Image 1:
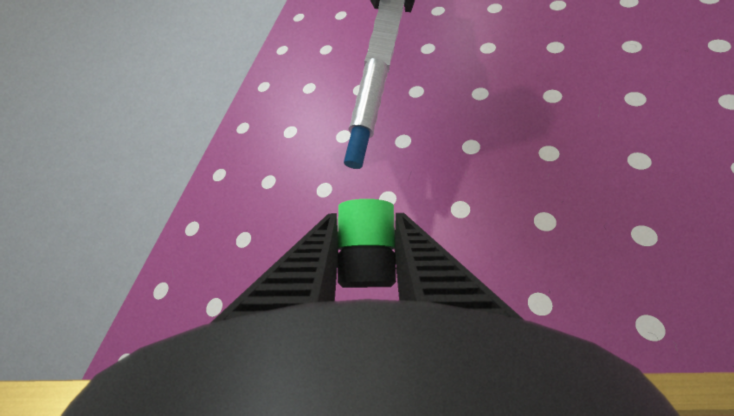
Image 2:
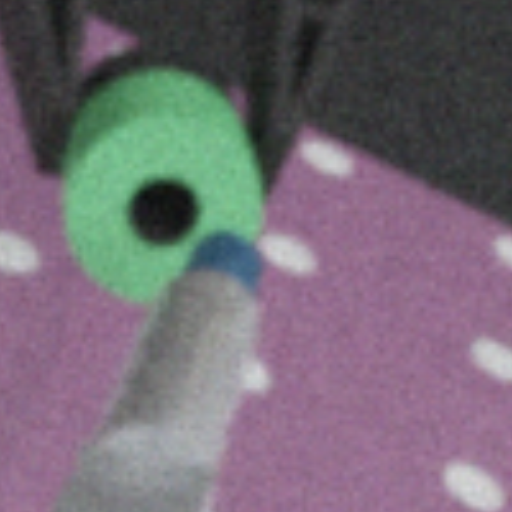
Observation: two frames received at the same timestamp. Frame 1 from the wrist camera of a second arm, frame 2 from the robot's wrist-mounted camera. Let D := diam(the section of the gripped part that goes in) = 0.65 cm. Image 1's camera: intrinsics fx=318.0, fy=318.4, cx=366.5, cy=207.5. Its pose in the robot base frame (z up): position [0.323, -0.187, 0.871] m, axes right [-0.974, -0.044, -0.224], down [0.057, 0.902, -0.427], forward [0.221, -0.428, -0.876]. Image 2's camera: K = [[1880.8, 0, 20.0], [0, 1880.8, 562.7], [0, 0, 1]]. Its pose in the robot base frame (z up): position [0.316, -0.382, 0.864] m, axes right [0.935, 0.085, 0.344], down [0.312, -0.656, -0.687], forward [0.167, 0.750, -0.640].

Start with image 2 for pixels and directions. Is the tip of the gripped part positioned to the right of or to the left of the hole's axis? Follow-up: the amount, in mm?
4 mm right

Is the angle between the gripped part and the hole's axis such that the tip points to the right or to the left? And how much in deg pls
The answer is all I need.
12 deg right

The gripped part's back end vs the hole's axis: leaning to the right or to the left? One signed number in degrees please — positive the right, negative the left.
-12

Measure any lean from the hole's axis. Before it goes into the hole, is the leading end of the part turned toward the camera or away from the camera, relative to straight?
away

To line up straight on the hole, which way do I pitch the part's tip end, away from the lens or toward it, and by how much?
Toward the lens, 3°

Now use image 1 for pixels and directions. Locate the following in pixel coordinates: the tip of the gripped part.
[352, 165]

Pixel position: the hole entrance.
[366, 206]

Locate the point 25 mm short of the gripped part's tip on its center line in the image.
[368, 100]

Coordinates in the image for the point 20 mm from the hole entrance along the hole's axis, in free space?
[365, 149]

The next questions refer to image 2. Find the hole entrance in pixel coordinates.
[163, 212]

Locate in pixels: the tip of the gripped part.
[225, 264]

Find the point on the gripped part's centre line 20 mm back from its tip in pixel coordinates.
[189, 361]

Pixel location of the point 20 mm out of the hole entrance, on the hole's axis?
[178, 297]

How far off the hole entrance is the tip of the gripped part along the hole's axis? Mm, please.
14 mm

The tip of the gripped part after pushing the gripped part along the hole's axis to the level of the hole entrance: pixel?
[211, 207]

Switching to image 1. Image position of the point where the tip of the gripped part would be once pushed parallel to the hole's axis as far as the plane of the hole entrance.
[352, 205]
